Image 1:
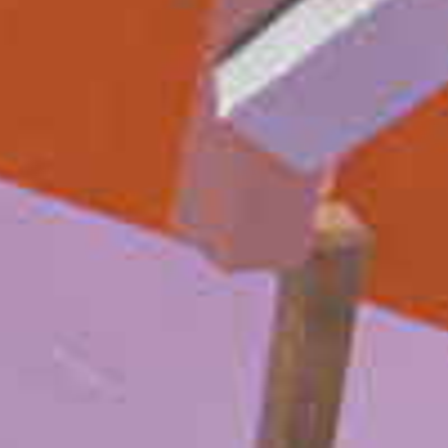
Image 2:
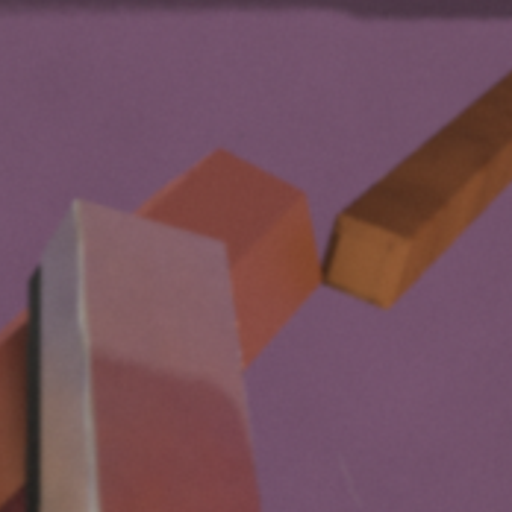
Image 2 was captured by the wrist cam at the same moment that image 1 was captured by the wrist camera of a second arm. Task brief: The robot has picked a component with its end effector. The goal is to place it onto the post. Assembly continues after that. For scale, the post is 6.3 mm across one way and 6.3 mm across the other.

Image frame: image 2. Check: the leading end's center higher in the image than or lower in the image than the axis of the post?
higher
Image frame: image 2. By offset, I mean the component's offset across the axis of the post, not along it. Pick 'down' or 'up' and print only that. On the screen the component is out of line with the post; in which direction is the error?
up
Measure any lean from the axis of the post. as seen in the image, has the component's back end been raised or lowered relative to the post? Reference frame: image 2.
it's been lowered.
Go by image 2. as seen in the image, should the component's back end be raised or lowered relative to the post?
it should be raised.
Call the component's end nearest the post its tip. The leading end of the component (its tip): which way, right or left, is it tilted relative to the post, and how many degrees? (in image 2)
Right, 2°
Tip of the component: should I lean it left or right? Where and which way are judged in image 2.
Left.
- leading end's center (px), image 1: [245, 223]
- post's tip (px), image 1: [330, 217]
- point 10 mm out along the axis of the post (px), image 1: [343, 132]
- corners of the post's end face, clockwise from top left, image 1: [295, 207], [342, 198], [366, 228], [317, 237]
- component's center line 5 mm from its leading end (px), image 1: [253, 186]
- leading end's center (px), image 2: [240, 233]
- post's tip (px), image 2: [358, 266]
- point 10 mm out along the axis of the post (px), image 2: [311, 309]
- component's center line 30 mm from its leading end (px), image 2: [41, 433]
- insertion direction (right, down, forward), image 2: [0.48, -0.35, 0.80]
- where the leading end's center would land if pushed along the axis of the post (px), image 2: [247, 228]
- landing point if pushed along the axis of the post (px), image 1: [243, 236]
